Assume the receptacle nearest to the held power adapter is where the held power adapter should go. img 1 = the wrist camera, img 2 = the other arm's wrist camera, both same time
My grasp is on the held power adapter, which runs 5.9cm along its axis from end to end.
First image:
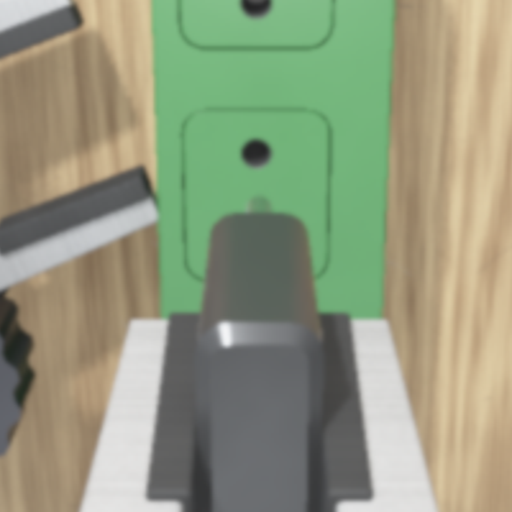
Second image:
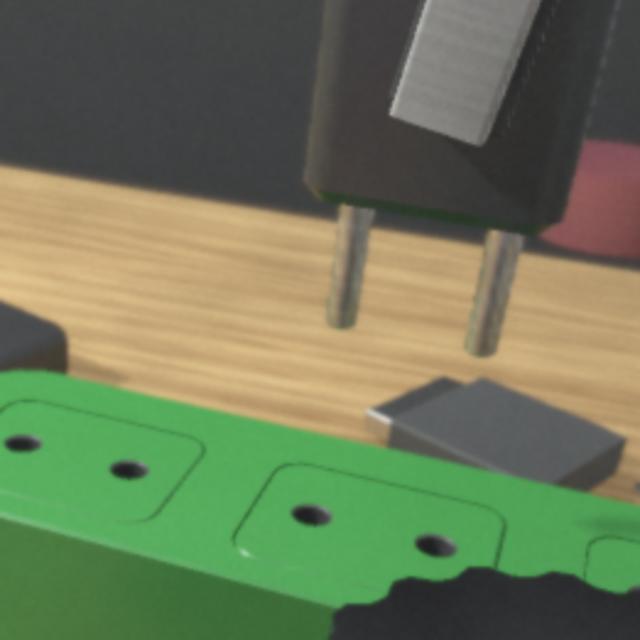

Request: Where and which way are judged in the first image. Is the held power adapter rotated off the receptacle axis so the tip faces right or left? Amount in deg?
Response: 0°
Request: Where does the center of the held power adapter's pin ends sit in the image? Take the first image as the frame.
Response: (259, 257)
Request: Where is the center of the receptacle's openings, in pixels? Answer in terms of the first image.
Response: (256, 198)
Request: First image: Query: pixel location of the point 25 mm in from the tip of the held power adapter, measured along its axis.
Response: (259, 322)
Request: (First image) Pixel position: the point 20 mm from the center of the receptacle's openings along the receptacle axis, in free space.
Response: (256, 234)
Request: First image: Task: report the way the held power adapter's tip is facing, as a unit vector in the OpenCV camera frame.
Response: [0.00, -0.31, 0.95]
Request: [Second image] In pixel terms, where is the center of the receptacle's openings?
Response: (372, 530)
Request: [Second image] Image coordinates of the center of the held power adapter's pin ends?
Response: (408, 338)
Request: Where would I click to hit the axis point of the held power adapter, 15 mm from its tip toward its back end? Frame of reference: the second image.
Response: (428, 229)
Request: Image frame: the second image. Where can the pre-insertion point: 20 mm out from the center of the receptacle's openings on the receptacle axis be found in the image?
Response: (394, 411)
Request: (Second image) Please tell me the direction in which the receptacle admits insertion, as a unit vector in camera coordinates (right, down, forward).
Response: [-0.06, 0.84, 0.54]
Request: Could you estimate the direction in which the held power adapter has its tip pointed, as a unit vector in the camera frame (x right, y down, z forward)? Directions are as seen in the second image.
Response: [-0.06, 0.84, 0.54]
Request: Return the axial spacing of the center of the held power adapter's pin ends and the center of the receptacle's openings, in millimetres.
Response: 30.7
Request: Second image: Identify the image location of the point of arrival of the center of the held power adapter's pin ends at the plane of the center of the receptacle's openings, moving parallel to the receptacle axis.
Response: (373, 528)
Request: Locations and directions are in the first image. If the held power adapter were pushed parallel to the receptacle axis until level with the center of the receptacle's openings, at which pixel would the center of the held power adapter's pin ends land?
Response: (259, 198)
